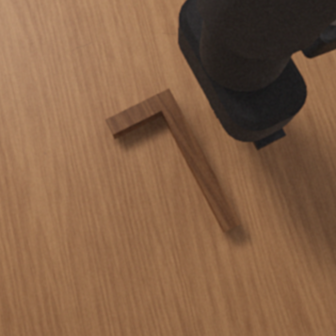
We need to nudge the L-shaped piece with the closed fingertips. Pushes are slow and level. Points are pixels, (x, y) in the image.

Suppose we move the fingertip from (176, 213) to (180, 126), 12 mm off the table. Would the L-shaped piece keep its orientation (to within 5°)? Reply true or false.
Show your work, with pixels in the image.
In the image, it goes mostly up.
The center of mass is at (179, 148).
The push's line passes through the center of mass.
Pushing up, through the center of mass, slides it with almost no turn.
Answer: true
